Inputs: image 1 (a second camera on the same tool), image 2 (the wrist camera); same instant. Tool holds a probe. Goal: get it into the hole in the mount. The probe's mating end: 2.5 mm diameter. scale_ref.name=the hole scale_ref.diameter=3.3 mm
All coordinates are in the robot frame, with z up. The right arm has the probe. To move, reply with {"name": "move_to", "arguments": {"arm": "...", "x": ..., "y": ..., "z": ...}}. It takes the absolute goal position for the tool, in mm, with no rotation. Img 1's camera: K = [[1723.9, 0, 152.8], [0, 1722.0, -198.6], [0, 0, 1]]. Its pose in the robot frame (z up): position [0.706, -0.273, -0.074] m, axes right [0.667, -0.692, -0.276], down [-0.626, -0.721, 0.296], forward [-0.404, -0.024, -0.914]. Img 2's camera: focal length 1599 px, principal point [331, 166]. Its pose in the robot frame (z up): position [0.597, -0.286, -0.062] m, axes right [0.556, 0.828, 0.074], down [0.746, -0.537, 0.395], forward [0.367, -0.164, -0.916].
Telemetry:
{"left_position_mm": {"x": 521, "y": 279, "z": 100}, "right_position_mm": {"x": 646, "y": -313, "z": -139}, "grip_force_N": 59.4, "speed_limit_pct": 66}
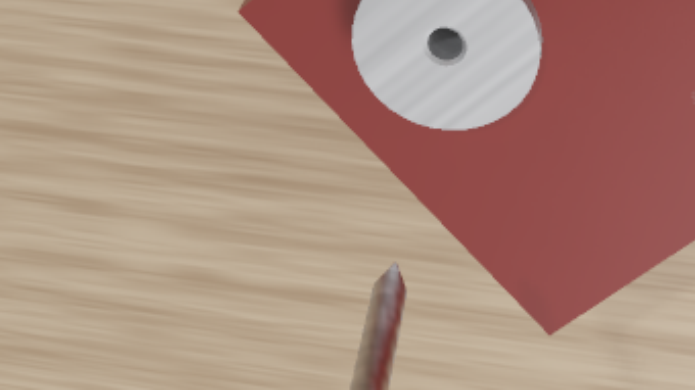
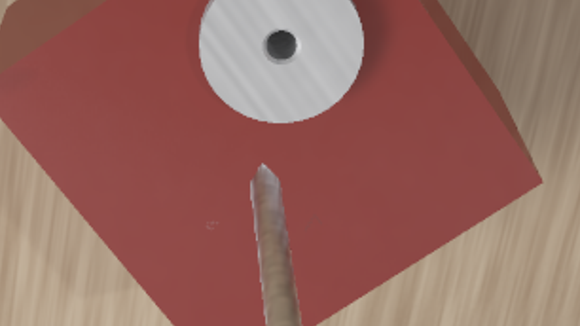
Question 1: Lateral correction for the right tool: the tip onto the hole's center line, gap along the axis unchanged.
{"name": "move_to", "arguments": {"arm": "right", "x": 648, "y": -311, "z": -139}}
